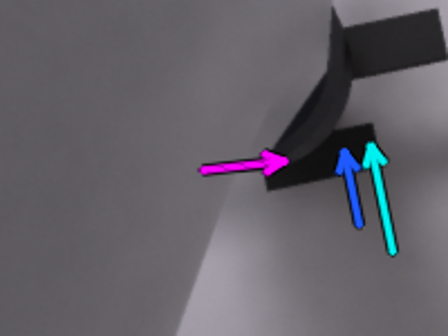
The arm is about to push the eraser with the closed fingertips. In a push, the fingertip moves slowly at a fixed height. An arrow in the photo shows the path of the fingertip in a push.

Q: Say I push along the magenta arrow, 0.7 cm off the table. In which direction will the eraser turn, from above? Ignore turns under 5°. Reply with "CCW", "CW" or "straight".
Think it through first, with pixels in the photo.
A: The push goes from (203, 170) to (283, 161).
In the photo, it goes mostly right.
The center of mass is at (321, 157).
The push's line passes through the center of mass.
Pushing right, through the center of mass, slides it with almost no turn.
Answer: straight
